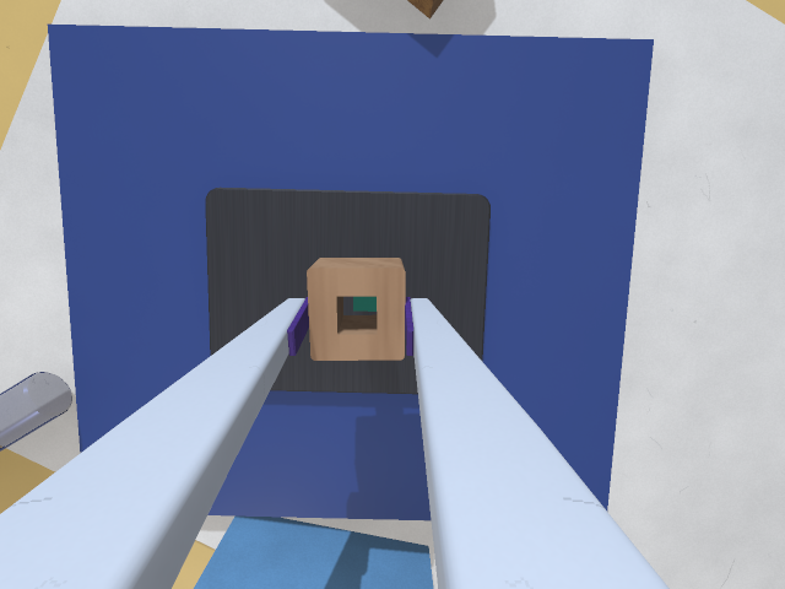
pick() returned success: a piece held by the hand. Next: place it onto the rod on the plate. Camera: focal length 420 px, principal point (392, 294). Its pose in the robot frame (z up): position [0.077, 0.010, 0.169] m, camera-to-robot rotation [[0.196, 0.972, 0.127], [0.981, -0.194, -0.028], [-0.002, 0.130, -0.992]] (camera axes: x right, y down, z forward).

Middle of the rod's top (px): (368, 296)
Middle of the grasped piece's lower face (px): (360, 298)
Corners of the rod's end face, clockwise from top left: (353, 281), (383, 282), (382, 311), (353, 311)
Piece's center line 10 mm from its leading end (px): (358, 306)
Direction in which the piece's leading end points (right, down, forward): [-0.03, -0.23, 0.97]
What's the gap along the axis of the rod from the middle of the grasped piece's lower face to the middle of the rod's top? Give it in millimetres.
Unclear from nearly end-on: about 0 to 7 mm. A side view would settle it.
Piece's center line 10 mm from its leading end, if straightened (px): (357, 303)
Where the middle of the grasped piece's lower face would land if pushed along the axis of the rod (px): (361, 297)
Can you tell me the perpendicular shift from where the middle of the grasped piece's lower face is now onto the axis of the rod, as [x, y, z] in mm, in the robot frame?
[0.3, 2.3, 0.0]
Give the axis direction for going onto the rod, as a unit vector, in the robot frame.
[0.00, 0.00, -1.00]
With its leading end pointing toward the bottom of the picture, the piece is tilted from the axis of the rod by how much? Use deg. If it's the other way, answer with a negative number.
-6
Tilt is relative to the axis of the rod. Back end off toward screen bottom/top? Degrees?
Toward screen bottom, 6°
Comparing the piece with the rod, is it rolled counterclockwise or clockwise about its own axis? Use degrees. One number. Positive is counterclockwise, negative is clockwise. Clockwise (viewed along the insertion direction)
1
